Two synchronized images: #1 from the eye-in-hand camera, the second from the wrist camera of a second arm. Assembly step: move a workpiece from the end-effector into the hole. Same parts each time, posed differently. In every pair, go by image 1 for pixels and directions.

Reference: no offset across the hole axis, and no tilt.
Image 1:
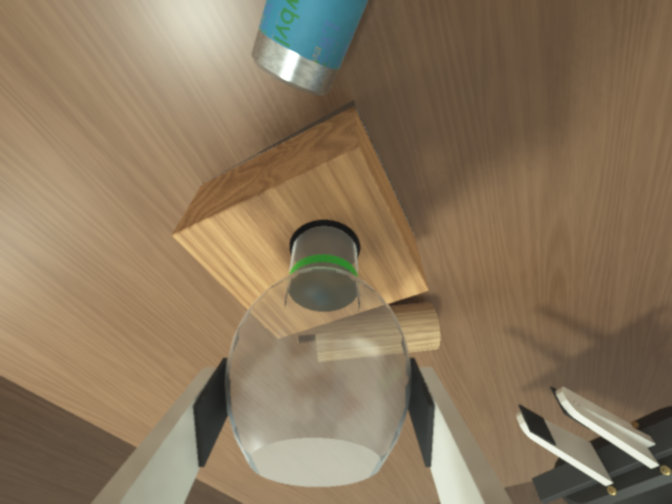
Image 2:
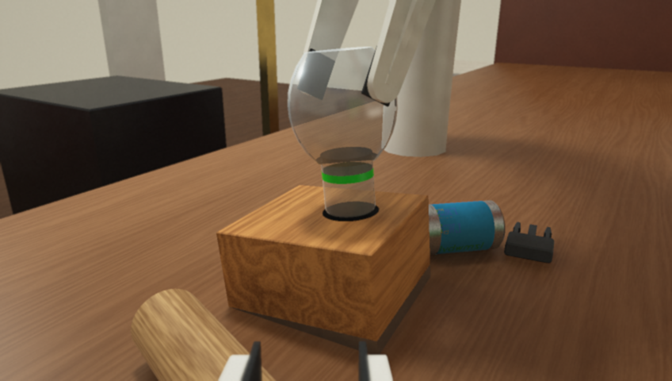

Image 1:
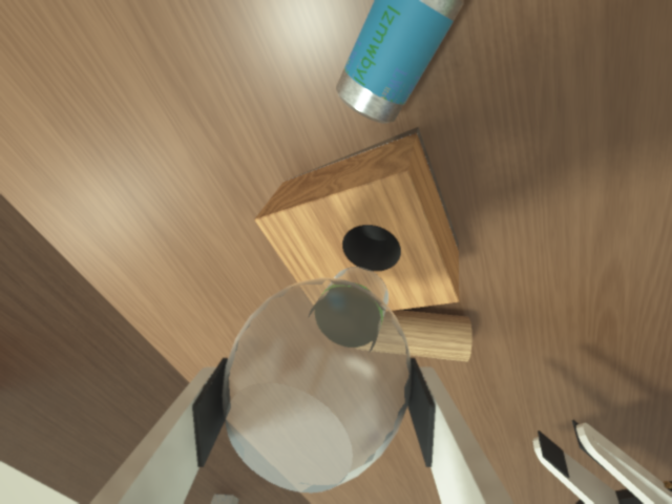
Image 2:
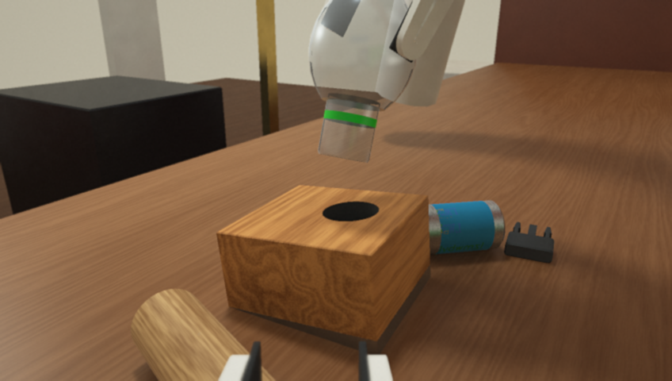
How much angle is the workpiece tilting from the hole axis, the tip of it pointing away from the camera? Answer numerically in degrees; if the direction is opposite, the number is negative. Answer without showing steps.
20

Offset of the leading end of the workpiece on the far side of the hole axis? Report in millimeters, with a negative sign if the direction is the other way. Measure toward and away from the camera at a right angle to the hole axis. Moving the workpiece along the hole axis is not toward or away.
2

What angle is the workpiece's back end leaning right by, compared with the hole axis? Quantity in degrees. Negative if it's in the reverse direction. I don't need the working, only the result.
-5

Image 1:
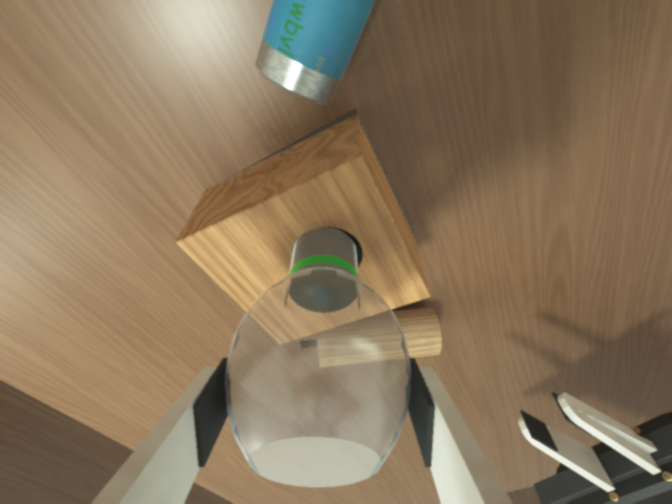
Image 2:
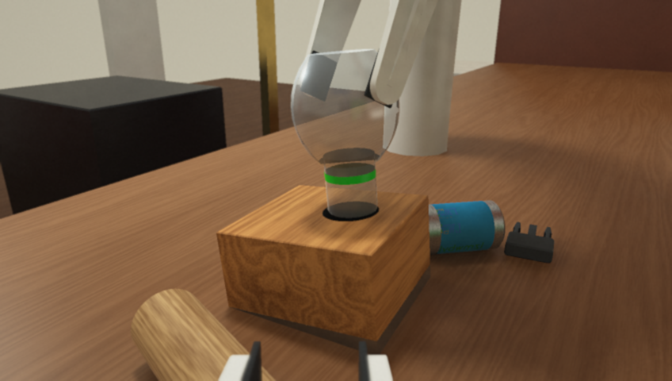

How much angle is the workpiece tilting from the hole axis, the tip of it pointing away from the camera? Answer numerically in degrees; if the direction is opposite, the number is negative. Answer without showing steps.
0

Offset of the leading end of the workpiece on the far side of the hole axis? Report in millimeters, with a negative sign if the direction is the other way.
-2

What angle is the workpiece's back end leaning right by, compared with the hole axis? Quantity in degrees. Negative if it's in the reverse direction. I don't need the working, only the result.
0

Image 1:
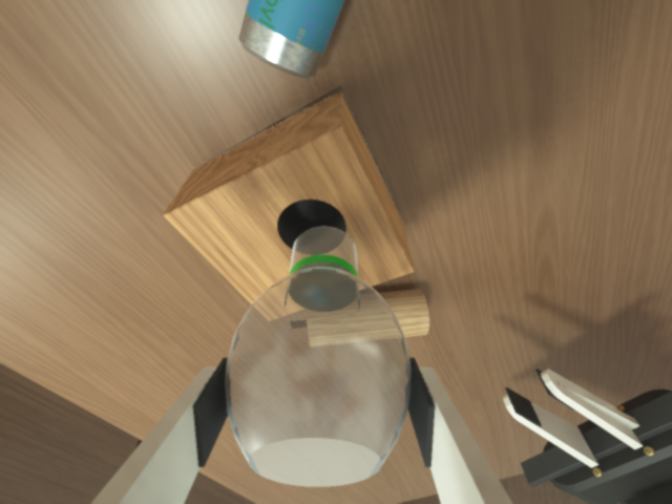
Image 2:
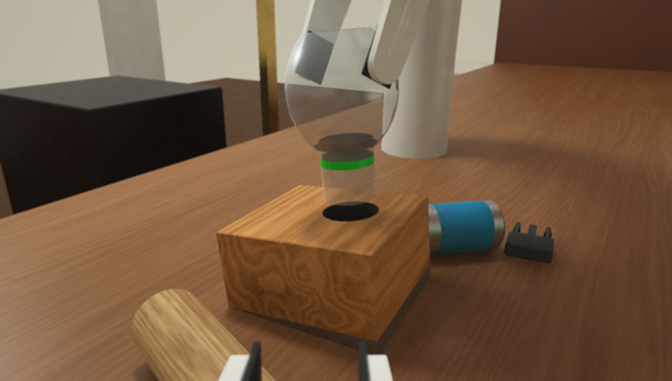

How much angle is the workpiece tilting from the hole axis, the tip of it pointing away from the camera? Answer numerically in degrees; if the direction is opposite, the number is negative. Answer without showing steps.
0

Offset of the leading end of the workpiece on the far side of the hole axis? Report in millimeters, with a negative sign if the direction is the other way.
3

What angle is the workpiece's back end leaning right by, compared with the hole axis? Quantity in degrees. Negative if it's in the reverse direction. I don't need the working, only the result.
0

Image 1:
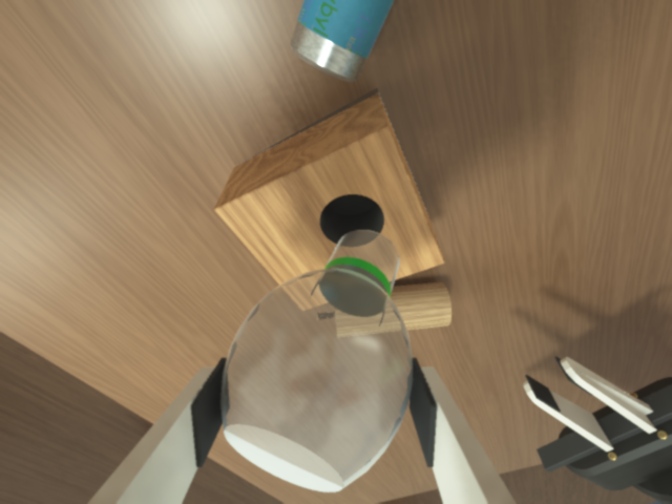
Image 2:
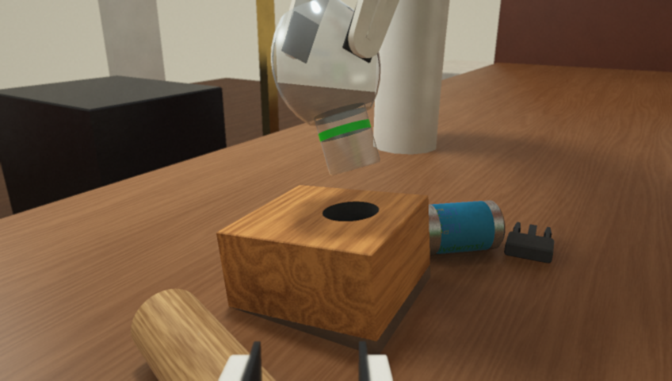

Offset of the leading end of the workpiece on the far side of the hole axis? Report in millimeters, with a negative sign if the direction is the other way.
0

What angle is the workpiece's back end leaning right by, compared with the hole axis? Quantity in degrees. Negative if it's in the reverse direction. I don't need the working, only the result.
-19

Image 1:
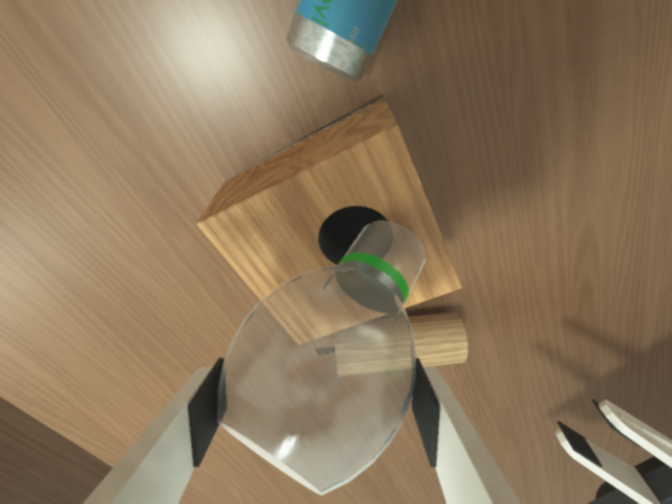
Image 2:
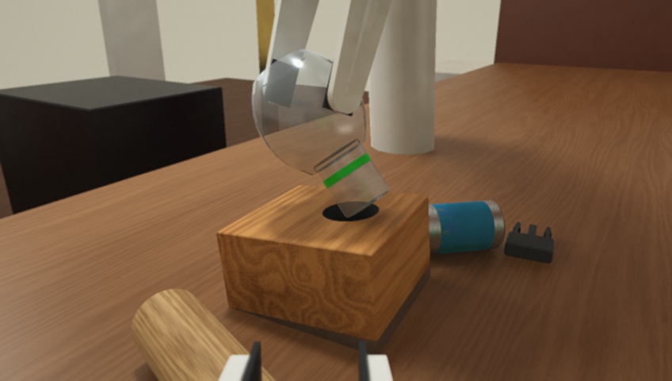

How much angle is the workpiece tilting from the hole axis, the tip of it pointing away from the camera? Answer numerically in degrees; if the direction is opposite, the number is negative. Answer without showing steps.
-10

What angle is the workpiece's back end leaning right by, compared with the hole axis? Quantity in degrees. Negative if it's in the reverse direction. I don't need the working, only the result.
-31
